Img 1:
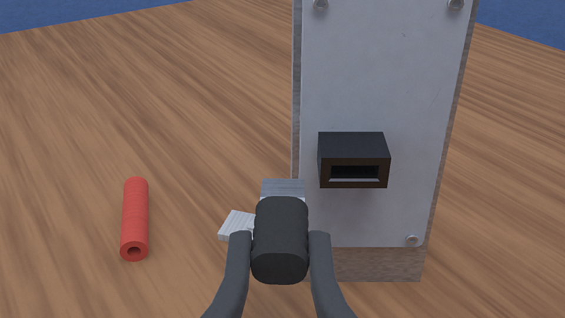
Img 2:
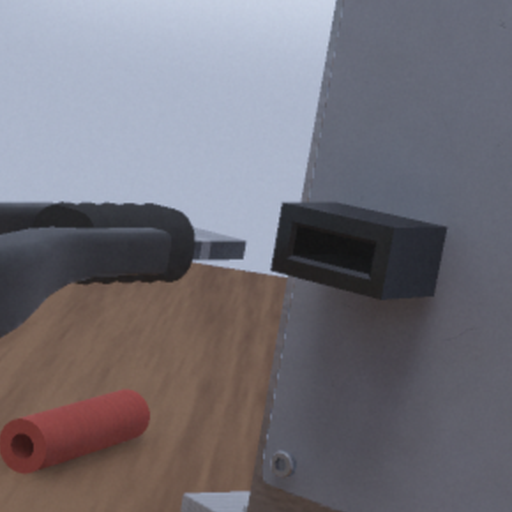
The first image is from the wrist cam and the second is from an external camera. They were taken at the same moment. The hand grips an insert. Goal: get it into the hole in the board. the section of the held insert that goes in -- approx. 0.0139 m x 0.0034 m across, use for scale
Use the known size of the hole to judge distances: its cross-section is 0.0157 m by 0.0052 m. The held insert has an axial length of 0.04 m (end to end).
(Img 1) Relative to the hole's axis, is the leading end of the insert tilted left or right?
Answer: right
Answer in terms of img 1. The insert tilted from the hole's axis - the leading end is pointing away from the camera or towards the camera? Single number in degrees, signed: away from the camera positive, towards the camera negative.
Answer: 0
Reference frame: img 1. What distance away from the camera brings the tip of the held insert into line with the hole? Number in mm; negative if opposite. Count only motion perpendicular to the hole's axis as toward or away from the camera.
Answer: -0.6
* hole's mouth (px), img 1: (354, 173)
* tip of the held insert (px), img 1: (283, 182)
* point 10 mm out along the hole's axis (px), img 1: (358, 191)
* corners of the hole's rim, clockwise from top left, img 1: (331, 166), (379, 166), (377, 179), (330, 179)
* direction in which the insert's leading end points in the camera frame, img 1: [0.03, -0.55, 0.84]
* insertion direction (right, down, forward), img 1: [0.00, -0.55, 0.83]
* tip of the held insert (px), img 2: (216, 242)
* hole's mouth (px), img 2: (330, 250)
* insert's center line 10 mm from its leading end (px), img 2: (180, 242)
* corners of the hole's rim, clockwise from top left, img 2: (295, 226), (372, 244), (366, 274), (290, 255)
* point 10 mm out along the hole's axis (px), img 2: (296, 251)
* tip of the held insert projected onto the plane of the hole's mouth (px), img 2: (217, 242)
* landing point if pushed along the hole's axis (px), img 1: (283, 181)
